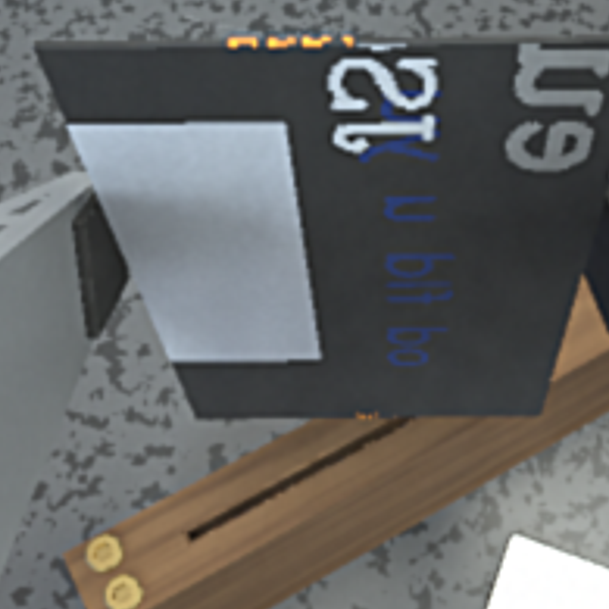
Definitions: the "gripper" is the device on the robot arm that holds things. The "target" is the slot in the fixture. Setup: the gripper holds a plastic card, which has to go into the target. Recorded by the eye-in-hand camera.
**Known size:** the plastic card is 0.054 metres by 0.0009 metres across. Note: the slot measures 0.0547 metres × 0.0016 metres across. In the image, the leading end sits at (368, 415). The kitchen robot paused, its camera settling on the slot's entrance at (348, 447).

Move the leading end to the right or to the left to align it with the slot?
Left
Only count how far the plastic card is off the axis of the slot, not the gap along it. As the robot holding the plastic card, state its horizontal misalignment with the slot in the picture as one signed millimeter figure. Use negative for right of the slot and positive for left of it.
-3.4 mm
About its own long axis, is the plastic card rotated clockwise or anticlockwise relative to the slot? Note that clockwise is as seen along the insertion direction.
Clockwise
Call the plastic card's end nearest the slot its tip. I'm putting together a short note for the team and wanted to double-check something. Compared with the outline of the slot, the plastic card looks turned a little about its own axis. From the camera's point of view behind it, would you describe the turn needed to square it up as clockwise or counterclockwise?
Counterclockwise
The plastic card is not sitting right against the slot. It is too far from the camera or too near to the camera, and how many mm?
Too far from the camera, by 4.9 mm.
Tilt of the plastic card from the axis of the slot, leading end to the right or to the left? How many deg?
Right, 1 degree
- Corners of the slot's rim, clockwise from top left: (190, 528), (490, 364), (495, 372), (194, 538)
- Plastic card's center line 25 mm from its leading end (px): (363, 345)
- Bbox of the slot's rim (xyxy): [190, 364, 495, 538]
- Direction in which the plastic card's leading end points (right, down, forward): [0.01, 0.49, 0.87]
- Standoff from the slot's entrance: 0.4 mm
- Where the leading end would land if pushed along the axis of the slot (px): (368, 416)
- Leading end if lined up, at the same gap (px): (348, 446)
